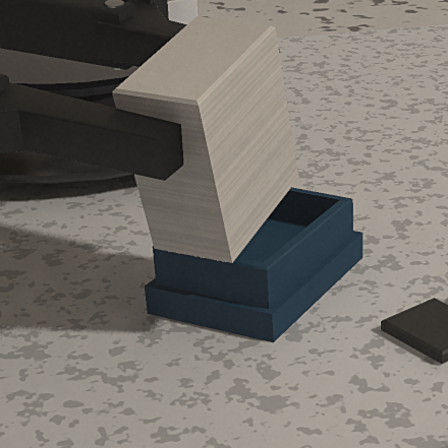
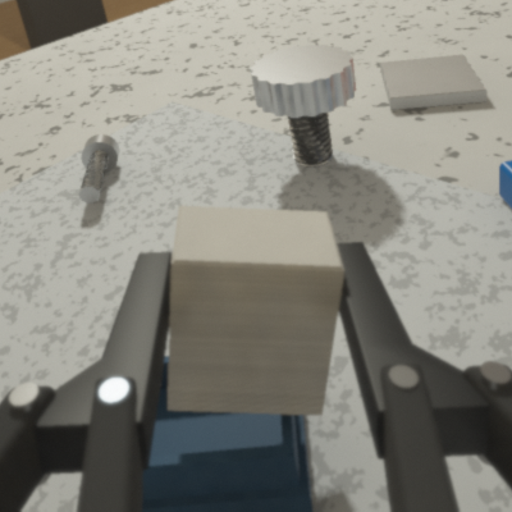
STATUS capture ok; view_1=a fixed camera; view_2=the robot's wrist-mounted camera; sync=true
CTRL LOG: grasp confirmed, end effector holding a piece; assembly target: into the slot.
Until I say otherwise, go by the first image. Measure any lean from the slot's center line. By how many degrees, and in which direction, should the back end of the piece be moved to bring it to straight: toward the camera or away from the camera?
11°, away from the camera
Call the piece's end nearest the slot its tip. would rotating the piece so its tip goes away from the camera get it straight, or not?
no
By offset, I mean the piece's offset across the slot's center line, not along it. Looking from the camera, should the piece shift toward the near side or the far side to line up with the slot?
Far side
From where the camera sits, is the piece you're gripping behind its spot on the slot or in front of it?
In front
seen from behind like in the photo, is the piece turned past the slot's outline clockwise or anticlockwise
anticlockwise
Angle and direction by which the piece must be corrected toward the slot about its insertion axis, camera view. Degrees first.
2° clockwise
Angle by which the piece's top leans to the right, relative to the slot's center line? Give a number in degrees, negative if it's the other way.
-7
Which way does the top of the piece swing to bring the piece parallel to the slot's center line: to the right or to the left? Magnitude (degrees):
7° right
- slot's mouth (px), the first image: (258, 220)
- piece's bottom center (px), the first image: (229, 213)
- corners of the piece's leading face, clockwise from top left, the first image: (228, 169), (295, 180), (231, 263), (158, 249)
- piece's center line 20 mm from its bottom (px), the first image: (215, 144)
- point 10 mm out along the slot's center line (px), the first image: (256, 184)
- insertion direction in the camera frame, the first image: [-0.05, 0.89, 0.45]
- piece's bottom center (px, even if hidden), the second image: (243, 376)
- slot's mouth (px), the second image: (198, 401)
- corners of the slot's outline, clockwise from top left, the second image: (128, 366), (276, 350), (282, 444), (107, 460)
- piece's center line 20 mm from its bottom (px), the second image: (249, 314)
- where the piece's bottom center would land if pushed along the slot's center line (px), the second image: (247, 397)
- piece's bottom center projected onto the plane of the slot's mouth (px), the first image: (231, 239)
